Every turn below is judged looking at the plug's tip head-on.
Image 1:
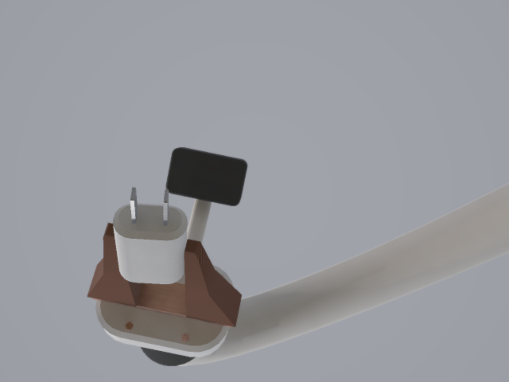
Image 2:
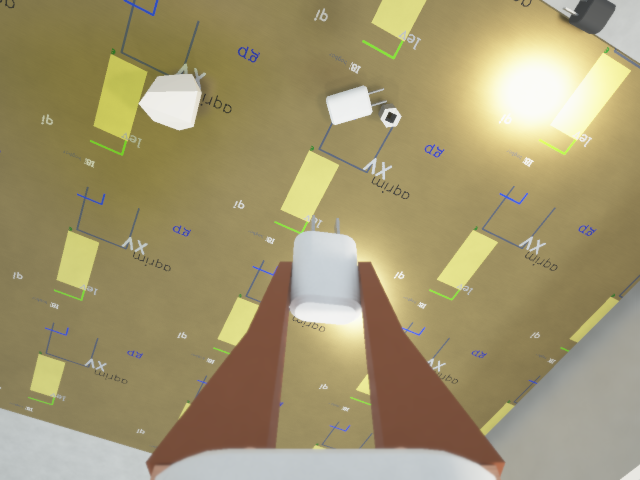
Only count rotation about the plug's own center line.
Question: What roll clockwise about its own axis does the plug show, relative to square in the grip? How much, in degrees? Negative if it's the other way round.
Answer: -10
